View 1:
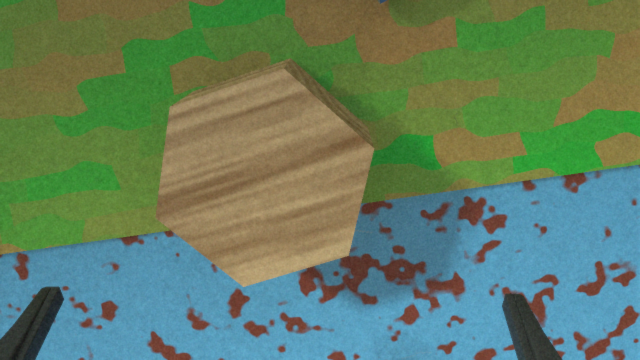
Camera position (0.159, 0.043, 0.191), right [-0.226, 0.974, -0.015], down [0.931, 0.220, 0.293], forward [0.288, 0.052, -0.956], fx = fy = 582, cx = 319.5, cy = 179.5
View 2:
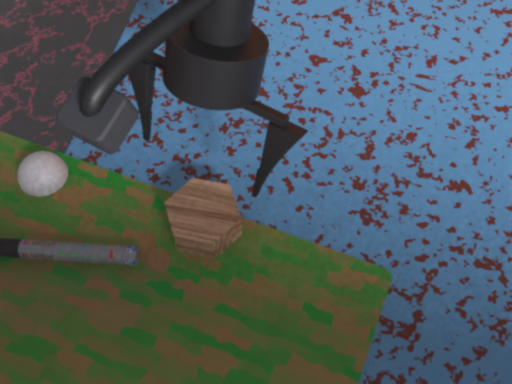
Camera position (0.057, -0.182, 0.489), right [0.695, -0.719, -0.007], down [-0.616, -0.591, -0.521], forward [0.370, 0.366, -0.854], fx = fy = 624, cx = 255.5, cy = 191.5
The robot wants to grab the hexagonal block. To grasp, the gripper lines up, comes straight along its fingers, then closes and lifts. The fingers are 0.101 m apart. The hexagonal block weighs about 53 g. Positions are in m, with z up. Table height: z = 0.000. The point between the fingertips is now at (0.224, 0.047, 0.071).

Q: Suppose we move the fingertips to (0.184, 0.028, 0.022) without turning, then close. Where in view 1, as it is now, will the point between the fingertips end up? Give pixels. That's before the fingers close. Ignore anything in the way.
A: (258, 77)

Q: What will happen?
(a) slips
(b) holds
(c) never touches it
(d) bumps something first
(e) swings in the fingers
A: a

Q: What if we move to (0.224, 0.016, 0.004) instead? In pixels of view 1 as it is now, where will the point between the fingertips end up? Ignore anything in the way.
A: (208, 180)

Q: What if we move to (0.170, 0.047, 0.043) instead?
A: (336, 49)

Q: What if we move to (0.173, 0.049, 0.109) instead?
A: (345, 110)

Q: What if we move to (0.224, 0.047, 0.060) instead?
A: (285, 273)

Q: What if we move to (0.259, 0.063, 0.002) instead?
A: (319, 298)

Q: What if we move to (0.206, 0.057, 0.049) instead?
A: (340, 200)
